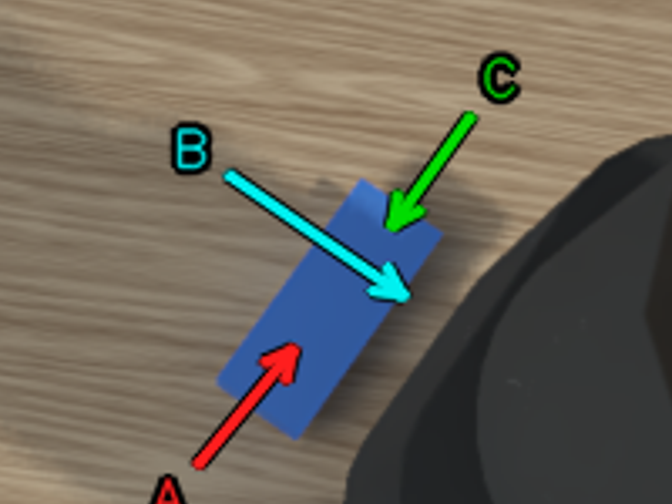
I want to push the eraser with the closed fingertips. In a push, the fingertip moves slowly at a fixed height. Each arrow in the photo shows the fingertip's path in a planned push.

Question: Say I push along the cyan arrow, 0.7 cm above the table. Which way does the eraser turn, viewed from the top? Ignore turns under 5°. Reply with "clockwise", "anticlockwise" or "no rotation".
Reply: clockwise
